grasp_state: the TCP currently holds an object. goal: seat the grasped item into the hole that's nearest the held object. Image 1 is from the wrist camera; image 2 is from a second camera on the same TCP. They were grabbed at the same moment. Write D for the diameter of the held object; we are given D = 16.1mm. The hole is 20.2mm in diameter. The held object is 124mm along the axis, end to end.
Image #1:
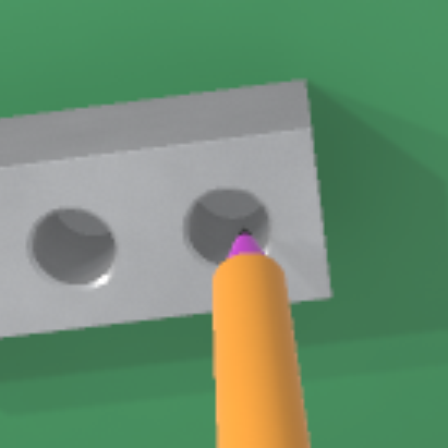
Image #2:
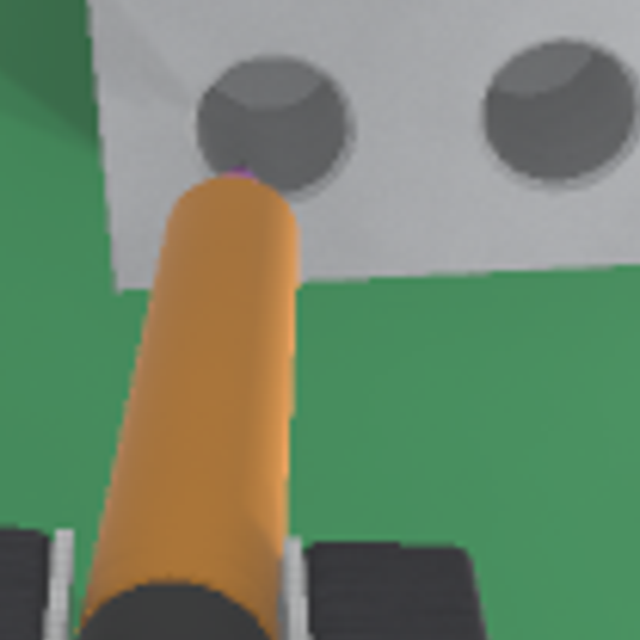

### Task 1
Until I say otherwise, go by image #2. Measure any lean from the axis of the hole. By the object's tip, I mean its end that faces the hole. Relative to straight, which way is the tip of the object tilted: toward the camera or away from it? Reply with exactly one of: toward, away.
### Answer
away

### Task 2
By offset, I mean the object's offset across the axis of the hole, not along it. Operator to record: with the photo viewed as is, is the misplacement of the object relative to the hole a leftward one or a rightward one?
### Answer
Leftward

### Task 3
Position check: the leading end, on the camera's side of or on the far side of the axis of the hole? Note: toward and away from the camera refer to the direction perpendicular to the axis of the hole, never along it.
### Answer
Far side

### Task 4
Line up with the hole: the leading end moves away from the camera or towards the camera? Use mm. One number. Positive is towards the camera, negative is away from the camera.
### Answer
2

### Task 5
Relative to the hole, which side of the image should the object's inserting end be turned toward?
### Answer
Left

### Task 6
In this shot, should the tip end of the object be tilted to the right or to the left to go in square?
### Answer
It should be tilted to the left.

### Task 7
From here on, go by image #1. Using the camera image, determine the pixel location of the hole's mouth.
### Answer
[229, 230]

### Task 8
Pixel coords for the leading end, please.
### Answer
[244, 231]

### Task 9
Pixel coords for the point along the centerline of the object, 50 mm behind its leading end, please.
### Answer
[255, 355]

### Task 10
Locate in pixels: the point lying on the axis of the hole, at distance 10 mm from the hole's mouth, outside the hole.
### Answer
[227, 248]

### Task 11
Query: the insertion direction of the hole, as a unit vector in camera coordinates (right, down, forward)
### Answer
[-0.02, -0.46, 0.89]

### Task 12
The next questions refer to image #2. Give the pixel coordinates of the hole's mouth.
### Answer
[270, 131]

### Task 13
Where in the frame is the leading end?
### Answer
[240, 170]

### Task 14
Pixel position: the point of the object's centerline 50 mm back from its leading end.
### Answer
[219, 331]

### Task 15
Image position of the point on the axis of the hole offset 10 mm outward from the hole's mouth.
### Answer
[272, 163]

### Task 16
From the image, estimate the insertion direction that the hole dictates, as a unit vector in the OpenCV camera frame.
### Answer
[0.02, -0.40, 0.92]

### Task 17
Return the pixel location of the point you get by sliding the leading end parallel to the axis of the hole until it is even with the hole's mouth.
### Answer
[240, 149]

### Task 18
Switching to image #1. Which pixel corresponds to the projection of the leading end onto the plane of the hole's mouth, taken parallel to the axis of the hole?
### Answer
[244, 219]

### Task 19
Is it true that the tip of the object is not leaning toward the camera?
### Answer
No

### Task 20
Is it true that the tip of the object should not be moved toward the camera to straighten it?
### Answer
Yes
